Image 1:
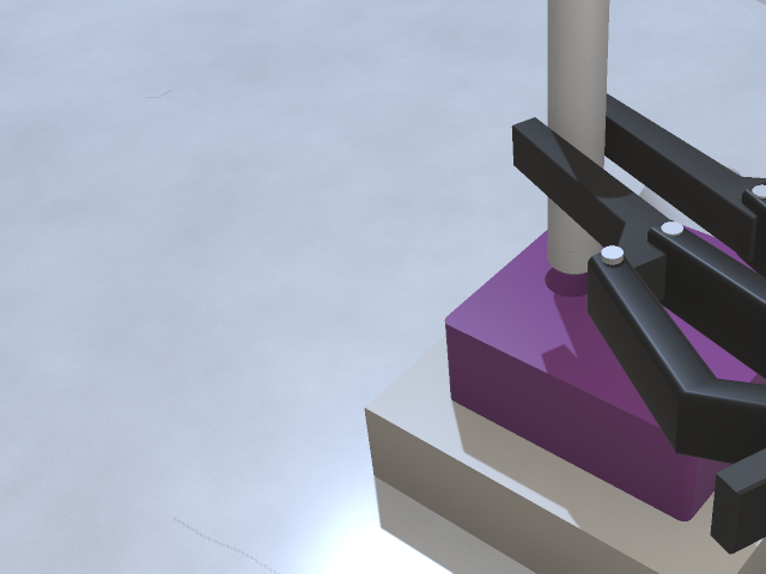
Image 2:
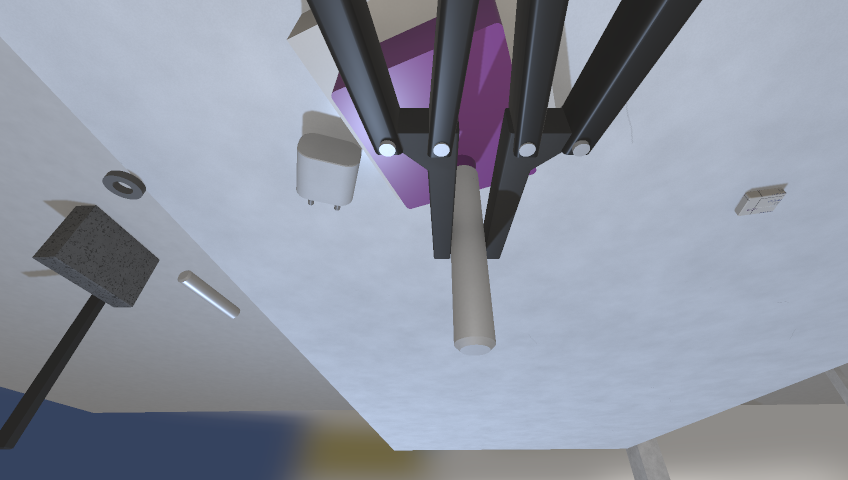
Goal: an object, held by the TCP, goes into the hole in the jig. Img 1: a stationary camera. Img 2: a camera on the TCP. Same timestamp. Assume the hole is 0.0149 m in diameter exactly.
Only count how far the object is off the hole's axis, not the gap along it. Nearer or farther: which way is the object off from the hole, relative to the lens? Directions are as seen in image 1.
Nearer
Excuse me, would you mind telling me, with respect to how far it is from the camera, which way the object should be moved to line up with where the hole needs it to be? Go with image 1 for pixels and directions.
Farther from the camera
